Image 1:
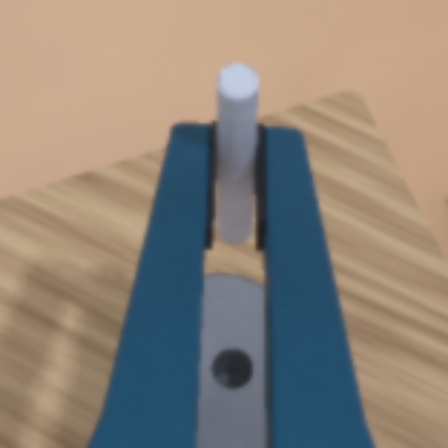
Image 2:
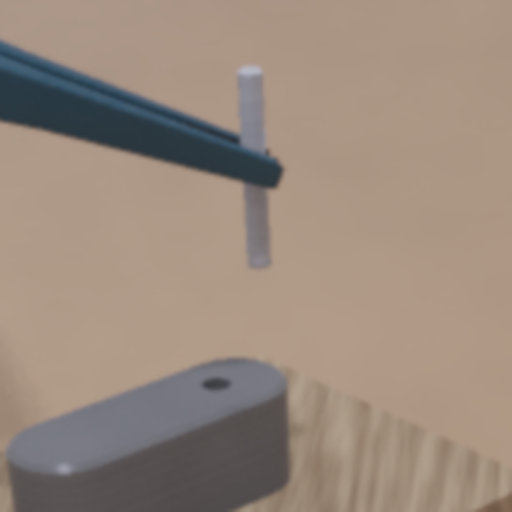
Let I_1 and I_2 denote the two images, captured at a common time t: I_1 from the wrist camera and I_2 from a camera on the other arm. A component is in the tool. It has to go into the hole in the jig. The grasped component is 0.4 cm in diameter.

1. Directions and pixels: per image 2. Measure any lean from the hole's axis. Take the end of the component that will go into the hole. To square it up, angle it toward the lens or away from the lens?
Away from the lens
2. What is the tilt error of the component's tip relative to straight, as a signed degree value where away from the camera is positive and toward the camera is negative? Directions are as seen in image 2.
-2°
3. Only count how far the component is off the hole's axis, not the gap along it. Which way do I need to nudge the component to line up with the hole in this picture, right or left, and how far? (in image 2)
Left, 8.2 mm
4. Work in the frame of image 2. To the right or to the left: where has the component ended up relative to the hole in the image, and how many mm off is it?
To the right, 8.2 mm
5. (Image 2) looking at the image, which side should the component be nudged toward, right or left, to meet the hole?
left
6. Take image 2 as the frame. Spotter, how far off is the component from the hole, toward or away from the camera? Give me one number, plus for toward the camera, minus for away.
-3.2 mm
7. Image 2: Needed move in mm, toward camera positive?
3.2 mm
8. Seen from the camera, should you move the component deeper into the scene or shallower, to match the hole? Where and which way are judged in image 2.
Shallower
